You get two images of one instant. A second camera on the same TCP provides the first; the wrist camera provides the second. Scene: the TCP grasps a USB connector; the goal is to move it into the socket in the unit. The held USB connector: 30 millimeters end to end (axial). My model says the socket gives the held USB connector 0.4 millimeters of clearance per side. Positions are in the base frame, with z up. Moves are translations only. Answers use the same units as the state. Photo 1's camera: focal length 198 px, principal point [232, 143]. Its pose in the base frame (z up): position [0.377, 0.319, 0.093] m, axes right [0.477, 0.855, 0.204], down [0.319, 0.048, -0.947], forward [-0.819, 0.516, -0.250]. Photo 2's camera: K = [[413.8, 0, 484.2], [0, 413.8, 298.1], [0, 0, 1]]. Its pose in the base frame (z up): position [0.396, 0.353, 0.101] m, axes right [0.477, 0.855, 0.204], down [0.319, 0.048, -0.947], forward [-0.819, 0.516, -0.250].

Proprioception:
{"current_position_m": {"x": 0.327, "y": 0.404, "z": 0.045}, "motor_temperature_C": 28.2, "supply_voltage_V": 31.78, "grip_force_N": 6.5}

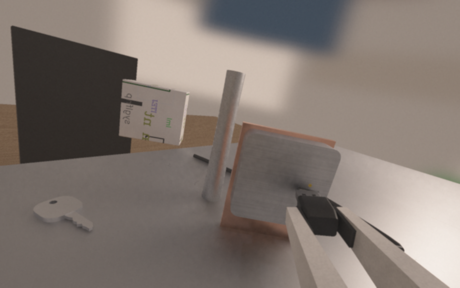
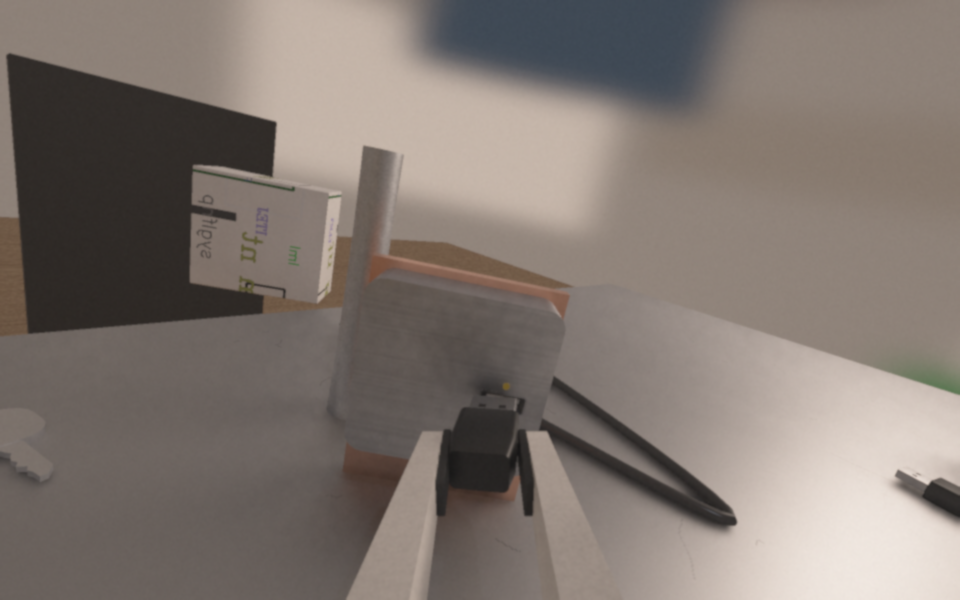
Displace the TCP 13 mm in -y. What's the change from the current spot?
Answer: {"x": 0.000, "y": -0.013, "z": 0.000}

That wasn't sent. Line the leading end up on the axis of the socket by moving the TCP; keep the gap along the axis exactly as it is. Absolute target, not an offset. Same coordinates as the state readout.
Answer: {"x": 0.328, "y": 0.406, "z": 0.044}
